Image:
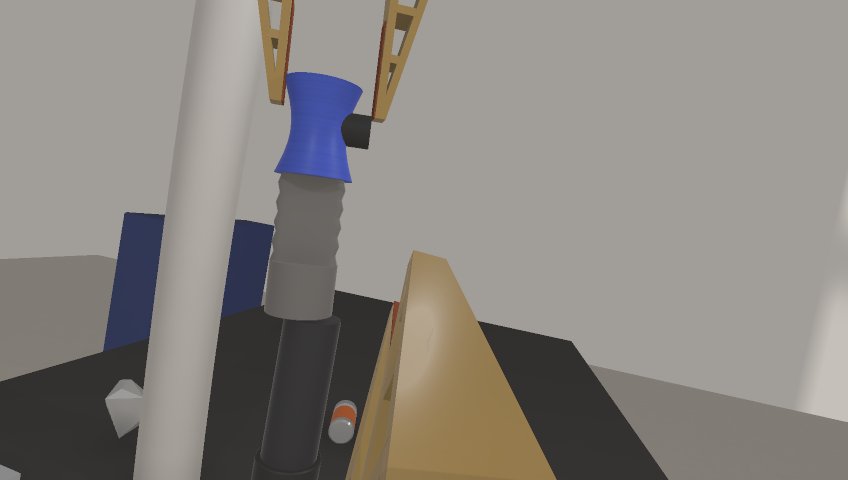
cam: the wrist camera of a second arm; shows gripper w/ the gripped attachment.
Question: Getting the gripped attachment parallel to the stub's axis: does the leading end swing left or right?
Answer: Left
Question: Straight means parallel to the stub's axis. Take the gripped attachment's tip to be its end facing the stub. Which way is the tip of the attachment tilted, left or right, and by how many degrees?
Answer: Right, 3.2 degrees
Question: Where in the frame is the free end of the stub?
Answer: [313, 317]
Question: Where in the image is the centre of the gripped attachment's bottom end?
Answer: [298, 312]
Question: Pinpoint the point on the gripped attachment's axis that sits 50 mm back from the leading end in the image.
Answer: [312, 193]
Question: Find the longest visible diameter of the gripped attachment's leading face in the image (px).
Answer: 68 px
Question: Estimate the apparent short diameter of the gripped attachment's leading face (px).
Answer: 15 px
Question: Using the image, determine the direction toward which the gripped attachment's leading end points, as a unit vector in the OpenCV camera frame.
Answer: [-0.13, 0.99, 0.05]
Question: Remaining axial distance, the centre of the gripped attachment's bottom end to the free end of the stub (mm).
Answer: 1 mm
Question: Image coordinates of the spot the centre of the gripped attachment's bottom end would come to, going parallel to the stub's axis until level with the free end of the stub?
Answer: [298, 314]
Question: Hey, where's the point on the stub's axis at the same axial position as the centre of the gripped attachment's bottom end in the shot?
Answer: [313, 314]
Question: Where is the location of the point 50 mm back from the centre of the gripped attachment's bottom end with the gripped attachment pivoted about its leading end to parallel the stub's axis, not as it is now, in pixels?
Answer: [318, 194]
